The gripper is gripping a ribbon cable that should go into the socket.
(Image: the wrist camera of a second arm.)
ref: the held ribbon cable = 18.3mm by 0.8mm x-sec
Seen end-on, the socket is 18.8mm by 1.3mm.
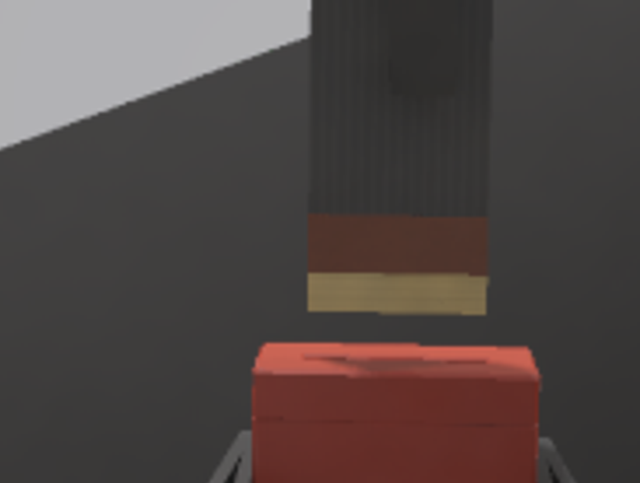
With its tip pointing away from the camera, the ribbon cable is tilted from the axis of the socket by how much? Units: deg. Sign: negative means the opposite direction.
0

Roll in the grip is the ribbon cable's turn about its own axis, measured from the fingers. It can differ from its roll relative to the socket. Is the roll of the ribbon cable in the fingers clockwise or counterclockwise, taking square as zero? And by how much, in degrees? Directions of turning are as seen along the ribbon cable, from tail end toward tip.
0 deg

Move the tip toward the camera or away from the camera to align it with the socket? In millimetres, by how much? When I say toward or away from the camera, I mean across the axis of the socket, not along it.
0.0 mm

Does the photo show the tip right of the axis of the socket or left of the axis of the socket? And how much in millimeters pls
0.0 mm
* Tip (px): [396, 311]
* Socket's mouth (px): [395, 357]
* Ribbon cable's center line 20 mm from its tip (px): [399, 117]
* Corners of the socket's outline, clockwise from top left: [305, 354], [487, 358], [487, 361], [304, 357]
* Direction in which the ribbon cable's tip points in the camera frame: [-0.01, 1.00, 0.09]
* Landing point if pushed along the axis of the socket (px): [395, 357]
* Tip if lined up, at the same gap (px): [396, 311]
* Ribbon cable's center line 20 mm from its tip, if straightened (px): [399, 117]
